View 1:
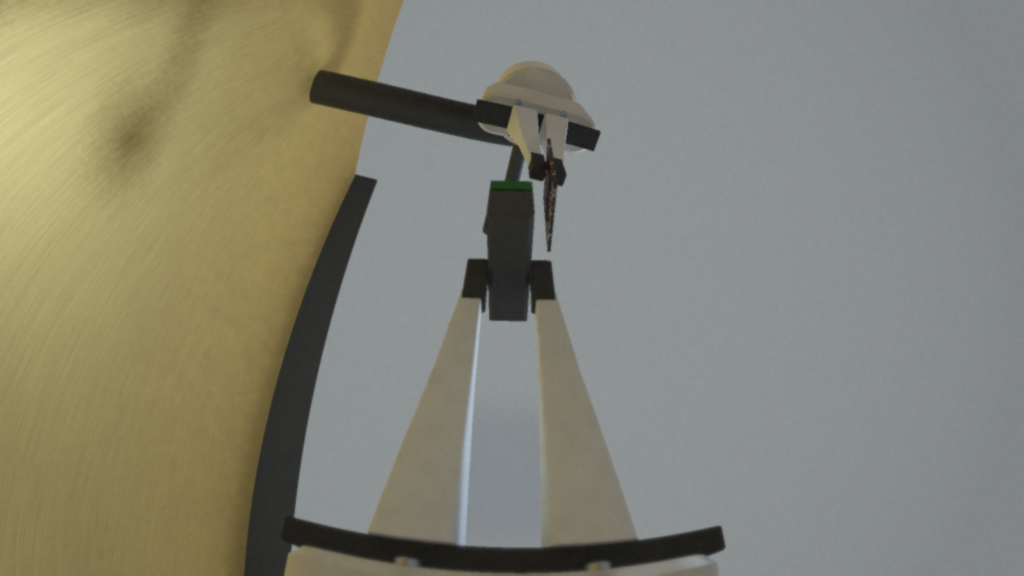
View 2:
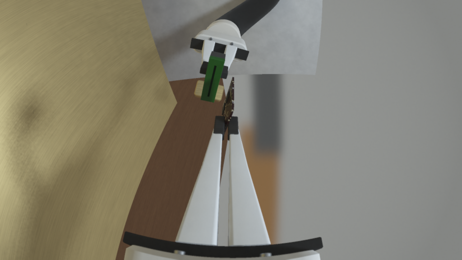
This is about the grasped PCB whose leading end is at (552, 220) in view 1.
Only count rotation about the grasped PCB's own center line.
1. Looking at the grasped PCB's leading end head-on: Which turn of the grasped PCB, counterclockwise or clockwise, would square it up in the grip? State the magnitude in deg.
clockwise, 13 degrees
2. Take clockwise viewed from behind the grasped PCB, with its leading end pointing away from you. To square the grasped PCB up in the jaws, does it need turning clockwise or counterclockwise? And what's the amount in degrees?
counterclockwise, 13 degrees
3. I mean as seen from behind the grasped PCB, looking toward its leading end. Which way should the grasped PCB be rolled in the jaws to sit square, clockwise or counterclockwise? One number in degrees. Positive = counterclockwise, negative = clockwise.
+13
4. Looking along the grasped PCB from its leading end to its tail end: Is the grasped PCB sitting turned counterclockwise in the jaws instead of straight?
yes
